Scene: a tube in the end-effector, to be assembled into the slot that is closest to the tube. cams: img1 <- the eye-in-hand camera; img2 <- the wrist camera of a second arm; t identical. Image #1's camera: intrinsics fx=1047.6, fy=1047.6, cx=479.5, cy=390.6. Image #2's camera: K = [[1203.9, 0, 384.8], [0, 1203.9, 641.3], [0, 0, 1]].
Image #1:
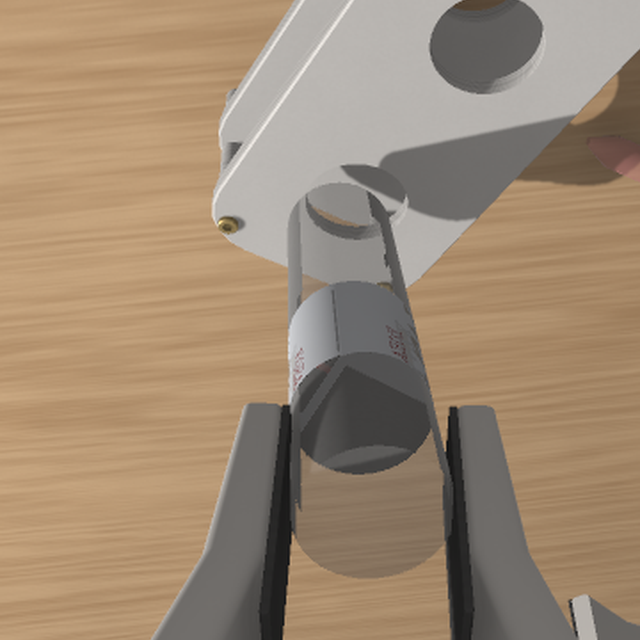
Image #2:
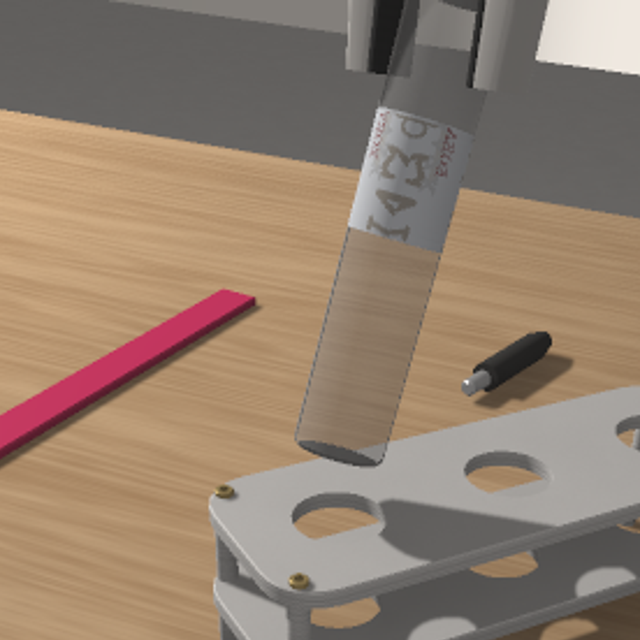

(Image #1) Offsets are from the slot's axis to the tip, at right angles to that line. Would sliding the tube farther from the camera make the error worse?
No
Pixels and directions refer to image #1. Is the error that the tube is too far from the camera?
No
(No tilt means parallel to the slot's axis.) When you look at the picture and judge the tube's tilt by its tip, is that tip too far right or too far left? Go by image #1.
The tip is too far left.
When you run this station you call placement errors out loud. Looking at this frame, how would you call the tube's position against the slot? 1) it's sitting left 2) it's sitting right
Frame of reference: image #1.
1
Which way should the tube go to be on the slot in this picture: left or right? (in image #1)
right
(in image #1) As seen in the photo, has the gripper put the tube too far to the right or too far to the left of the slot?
It has put it too far to the left.
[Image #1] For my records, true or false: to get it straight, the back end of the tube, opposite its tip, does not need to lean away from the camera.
False
